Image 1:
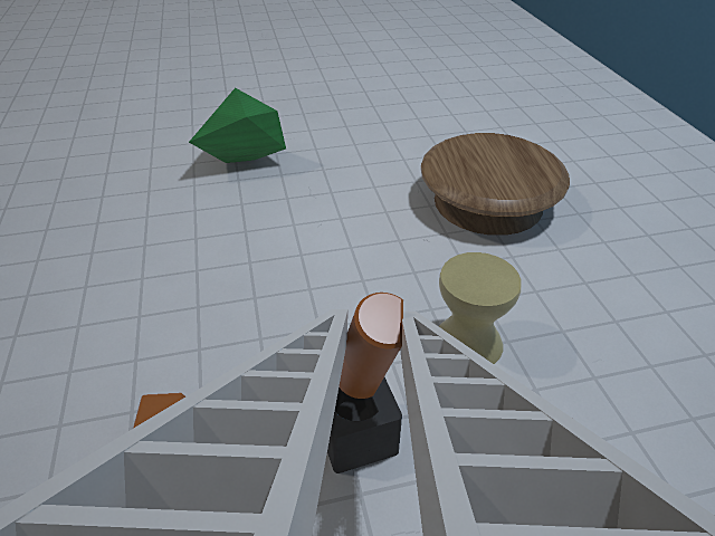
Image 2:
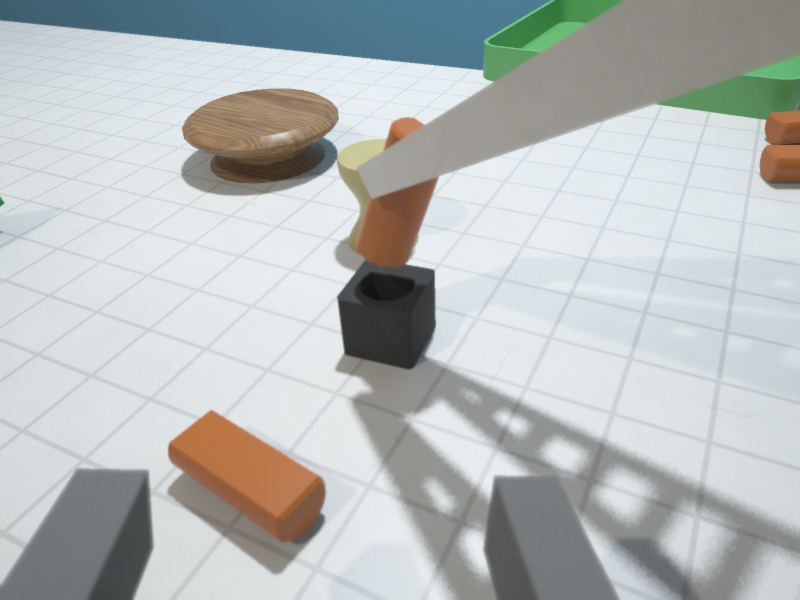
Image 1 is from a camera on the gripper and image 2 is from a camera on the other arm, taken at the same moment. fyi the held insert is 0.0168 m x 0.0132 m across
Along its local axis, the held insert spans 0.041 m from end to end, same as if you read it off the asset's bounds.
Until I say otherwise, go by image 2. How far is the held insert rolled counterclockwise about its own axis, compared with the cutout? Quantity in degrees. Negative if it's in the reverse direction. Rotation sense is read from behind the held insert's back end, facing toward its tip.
-21
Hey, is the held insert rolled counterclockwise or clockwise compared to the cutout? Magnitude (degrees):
21 deg clockwise
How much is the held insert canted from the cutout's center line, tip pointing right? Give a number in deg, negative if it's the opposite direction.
-19
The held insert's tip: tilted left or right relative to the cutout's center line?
Left
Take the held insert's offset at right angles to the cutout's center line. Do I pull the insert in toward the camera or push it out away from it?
Pull it in toward the camera, 2 mm.
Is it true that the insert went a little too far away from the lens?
Yes
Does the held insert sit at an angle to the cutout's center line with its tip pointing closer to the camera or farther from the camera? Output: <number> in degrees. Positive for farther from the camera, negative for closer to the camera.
4
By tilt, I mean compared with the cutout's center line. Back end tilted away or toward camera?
toward
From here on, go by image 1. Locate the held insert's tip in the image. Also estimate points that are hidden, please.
(359, 374)
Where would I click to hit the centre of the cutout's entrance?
(356, 398)
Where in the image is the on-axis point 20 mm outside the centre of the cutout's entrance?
(356, 360)
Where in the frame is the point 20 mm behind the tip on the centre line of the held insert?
(371, 349)
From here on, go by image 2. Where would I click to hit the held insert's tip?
(382, 252)
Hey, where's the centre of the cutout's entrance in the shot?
(387, 283)
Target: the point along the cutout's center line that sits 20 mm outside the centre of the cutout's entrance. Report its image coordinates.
(383, 227)
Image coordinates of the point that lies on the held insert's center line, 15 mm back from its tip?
(395, 210)
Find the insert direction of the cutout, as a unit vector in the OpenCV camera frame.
[0.05, 0.81, 0.59]
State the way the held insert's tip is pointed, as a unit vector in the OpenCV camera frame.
[-0.28, 0.75, 0.60]
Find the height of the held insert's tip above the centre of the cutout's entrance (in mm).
10
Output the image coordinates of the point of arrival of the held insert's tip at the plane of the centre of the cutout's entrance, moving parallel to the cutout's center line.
(384, 280)
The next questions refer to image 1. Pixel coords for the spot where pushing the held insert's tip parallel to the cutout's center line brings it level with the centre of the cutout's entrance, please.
(359, 394)
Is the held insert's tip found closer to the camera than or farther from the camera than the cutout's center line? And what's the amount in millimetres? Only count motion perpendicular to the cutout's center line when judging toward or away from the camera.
2 mm farther
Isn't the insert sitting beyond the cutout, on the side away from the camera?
Yes
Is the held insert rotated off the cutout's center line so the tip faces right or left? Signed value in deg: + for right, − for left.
-10
